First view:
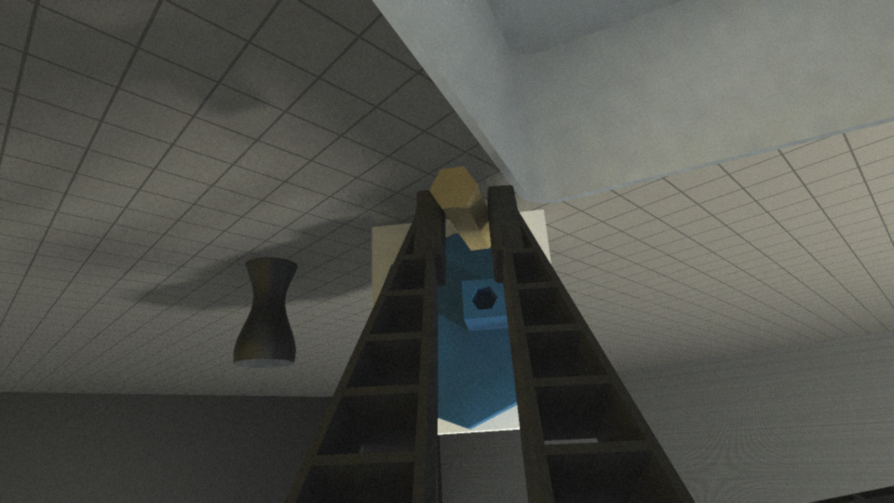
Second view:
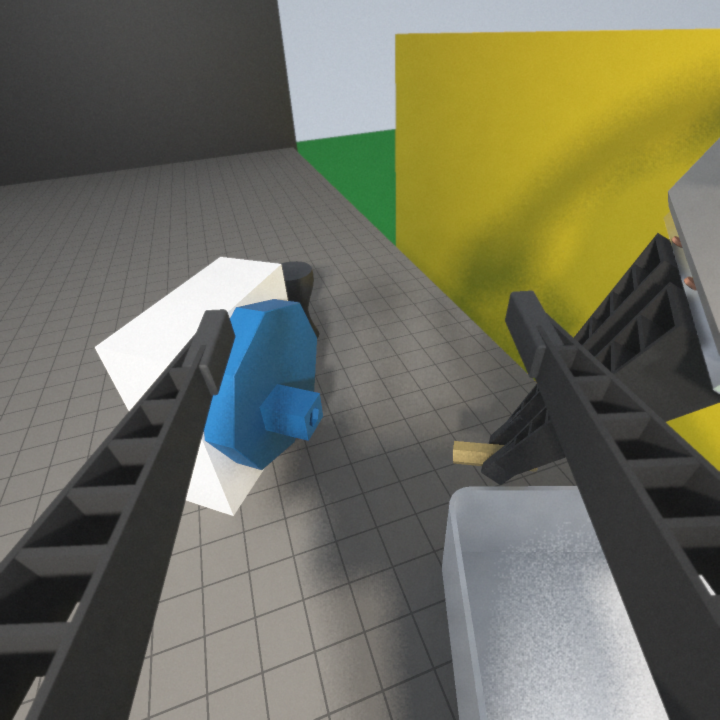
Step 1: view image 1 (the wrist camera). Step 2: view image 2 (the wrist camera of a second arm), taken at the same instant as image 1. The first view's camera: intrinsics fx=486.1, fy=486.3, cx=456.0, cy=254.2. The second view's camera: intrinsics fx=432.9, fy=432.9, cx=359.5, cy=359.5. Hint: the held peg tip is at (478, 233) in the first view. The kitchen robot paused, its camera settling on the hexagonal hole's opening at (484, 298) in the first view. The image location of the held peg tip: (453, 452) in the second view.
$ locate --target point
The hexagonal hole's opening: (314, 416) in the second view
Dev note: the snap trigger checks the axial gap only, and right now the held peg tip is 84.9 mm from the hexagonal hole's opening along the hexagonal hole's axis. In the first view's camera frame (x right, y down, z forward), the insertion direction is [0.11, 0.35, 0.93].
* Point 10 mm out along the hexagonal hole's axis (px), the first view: (483, 292)
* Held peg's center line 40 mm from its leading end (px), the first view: (454, 189)
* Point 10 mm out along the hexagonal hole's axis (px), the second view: (329, 420)
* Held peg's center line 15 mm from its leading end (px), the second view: (482, 454)
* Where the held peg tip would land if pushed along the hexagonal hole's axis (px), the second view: (311, 418)
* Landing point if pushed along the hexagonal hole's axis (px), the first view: (490, 299)
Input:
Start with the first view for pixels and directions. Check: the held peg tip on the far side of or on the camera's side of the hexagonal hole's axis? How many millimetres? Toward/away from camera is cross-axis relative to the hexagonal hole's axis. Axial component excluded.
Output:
Camera's side, 1 mm
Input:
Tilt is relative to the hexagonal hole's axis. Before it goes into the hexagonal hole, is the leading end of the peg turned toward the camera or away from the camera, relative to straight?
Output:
away
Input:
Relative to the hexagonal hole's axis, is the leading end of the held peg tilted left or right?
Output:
Right
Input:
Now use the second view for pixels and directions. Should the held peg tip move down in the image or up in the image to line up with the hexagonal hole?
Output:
Up
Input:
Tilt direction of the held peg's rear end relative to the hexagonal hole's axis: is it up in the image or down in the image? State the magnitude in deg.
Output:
Up, 8°
